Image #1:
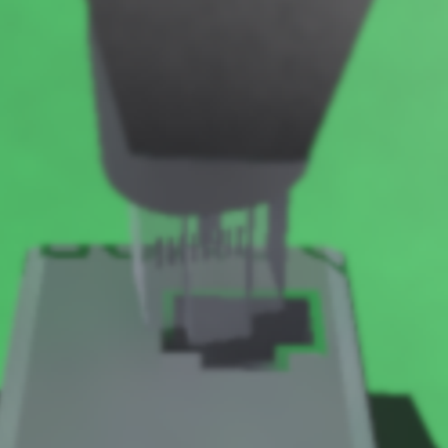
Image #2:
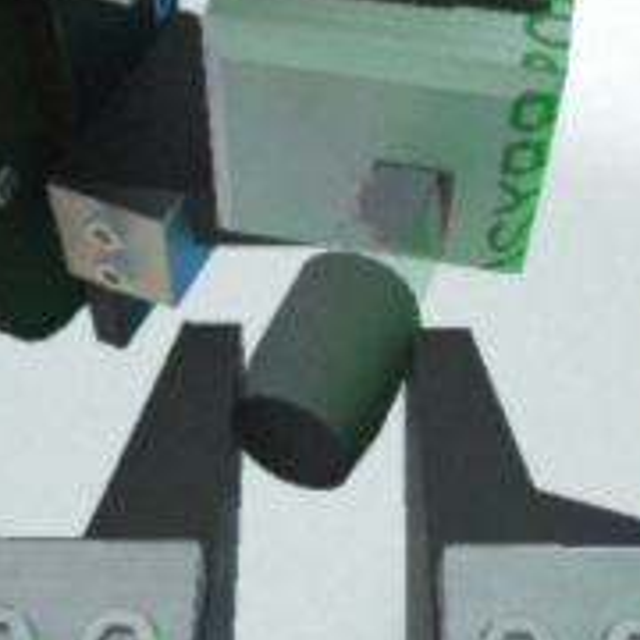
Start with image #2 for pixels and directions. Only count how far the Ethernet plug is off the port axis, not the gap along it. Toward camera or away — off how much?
3.1 mm toward the camera.

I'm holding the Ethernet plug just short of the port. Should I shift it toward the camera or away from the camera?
I should shift it away from the camera.

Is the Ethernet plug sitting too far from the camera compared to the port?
No

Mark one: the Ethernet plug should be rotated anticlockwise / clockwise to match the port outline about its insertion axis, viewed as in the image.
clockwise

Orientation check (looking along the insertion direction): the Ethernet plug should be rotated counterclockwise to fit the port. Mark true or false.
False

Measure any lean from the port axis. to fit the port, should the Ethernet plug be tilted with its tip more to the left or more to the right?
left
